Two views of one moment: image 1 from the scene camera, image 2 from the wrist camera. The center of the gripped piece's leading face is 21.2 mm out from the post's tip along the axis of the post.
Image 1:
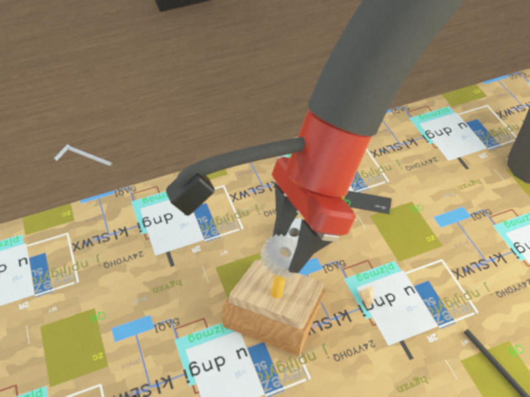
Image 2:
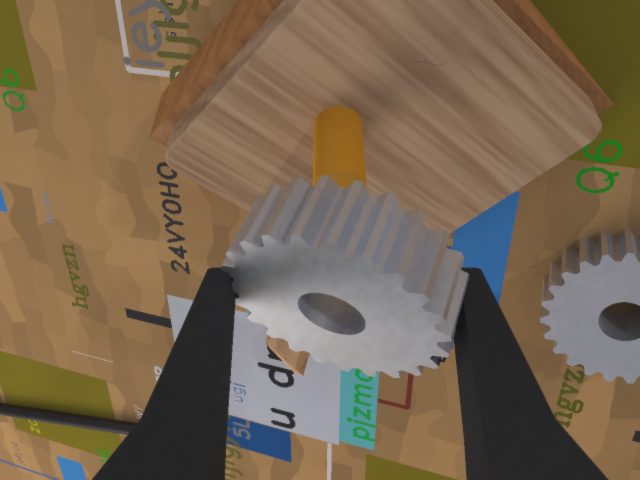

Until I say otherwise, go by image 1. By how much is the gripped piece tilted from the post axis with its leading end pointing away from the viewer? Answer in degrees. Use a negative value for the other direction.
+16

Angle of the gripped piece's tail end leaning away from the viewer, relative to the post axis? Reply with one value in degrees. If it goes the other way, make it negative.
-16

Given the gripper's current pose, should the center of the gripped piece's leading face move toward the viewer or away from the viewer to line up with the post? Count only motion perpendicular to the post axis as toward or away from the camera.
Toward

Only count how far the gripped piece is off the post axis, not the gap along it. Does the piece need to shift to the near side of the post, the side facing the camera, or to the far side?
near

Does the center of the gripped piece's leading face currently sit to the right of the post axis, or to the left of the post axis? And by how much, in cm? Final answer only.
Left, 0.28 cm

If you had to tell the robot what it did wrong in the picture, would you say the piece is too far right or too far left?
I'd say it's too far left.

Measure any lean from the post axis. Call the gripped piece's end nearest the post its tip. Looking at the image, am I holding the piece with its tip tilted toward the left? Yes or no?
Yes

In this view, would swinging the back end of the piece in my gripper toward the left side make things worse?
No
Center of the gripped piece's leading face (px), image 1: (280, 259)
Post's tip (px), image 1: (279, 277)
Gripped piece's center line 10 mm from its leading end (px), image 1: (284, 254)
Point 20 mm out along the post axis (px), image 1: (282, 262)
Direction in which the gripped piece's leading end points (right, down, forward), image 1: [-0.34, 0.65, 0.68]
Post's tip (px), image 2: (339, 190)
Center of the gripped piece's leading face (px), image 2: (354, 257)
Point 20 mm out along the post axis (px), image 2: (341, 258)
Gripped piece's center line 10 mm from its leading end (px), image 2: (338, 296)
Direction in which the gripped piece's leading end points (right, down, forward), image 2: [0.35, -0.76, 0.56]
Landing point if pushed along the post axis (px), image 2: (351, 184)
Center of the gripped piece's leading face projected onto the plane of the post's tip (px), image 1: (277, 276)
